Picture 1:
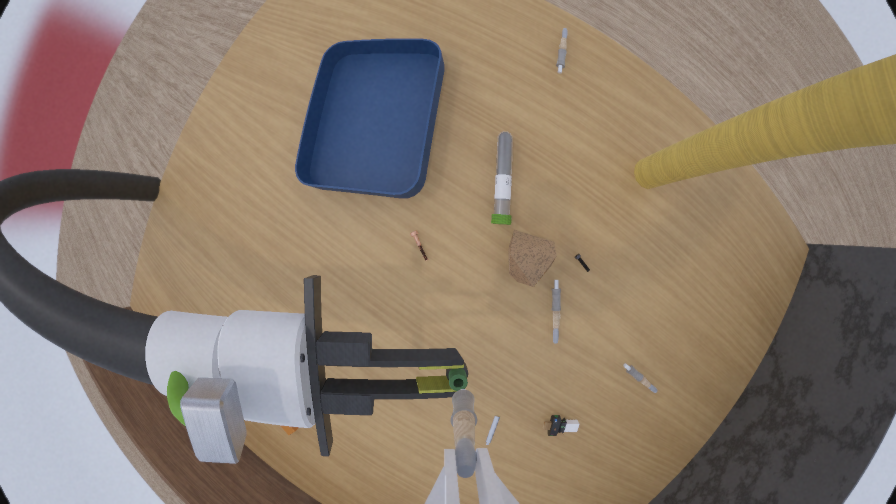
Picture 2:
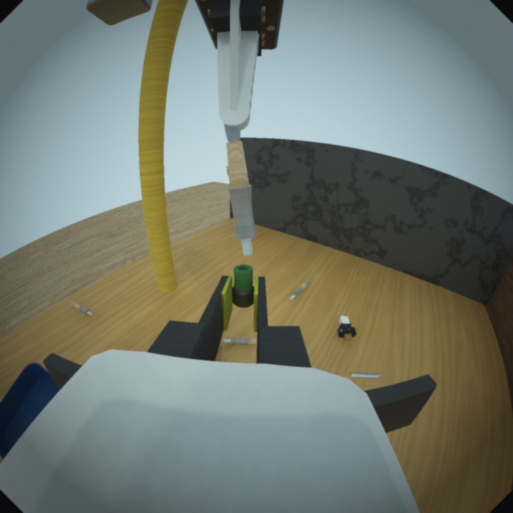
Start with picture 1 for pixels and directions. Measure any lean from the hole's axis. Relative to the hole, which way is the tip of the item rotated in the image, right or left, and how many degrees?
Right, 2 degrees
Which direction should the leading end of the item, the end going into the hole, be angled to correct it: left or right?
left
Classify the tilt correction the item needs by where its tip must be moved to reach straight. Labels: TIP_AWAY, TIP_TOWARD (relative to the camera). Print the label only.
TIP_TOWARD
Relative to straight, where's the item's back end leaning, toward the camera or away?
It's leaning toward the camera.
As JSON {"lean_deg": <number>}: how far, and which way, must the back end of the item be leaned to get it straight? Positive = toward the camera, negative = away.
{"lean_deg": -8}
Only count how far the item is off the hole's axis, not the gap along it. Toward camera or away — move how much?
3 mm toward the camera.
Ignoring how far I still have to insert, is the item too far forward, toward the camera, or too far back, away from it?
It's too far back.
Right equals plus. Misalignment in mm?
2 mm
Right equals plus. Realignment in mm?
-2 mm
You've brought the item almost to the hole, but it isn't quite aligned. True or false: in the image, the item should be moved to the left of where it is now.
True
